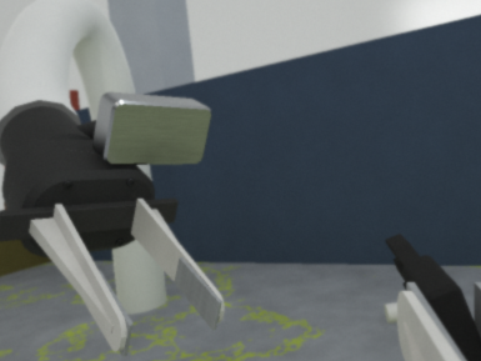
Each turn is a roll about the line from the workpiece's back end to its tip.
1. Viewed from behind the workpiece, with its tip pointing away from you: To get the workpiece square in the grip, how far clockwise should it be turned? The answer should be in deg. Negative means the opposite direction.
22
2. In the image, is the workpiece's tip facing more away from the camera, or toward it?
away
